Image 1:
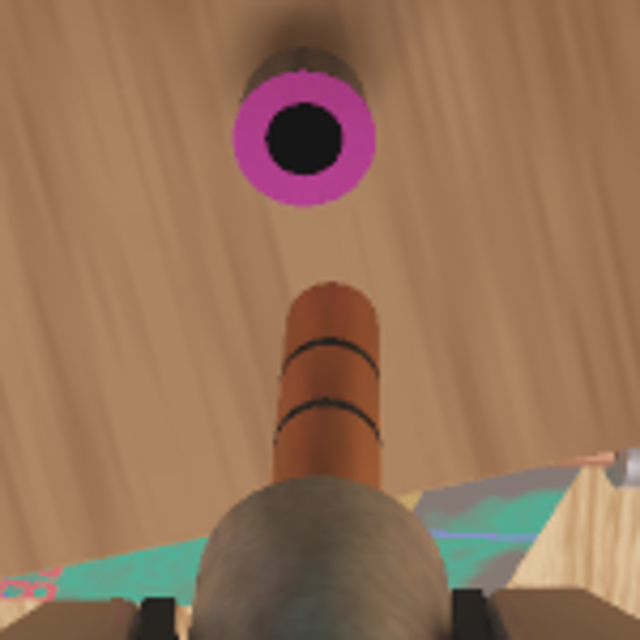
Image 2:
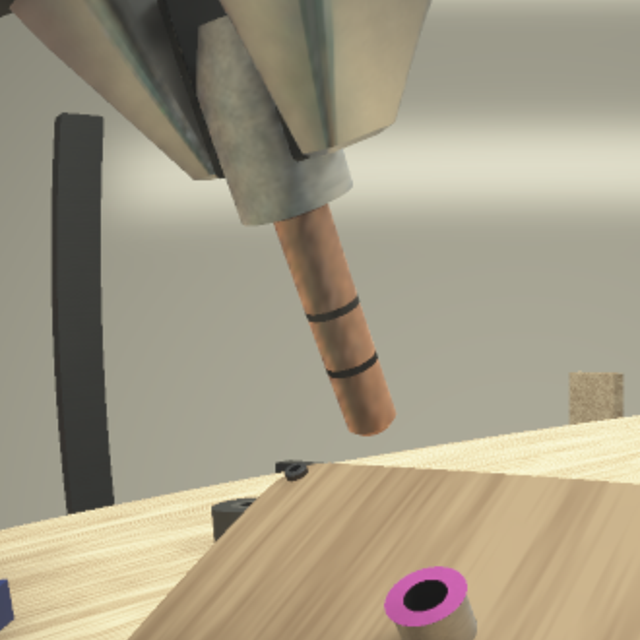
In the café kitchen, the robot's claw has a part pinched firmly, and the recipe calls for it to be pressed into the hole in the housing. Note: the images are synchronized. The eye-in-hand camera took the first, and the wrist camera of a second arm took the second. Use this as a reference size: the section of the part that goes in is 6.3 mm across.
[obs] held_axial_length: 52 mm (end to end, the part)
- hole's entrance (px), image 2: (425, 595)
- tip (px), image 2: (374, 426)
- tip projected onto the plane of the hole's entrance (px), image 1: (325, 173)
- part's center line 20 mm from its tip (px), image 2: (323, 282)
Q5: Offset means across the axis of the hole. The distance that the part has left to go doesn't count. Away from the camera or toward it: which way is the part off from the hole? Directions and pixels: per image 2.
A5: away
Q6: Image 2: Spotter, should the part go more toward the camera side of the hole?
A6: Yes
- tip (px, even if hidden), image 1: (332, 319)
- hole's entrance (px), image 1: (304, 139)
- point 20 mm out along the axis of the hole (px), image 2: (380, 479)
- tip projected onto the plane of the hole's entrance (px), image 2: (430, 578)
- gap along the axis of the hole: 25.7 mm
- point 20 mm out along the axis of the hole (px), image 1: (306, 242)
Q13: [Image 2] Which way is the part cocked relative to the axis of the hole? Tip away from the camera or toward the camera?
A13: away
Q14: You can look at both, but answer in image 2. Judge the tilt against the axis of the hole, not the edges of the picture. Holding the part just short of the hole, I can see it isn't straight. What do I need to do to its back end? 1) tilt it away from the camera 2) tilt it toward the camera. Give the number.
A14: 1
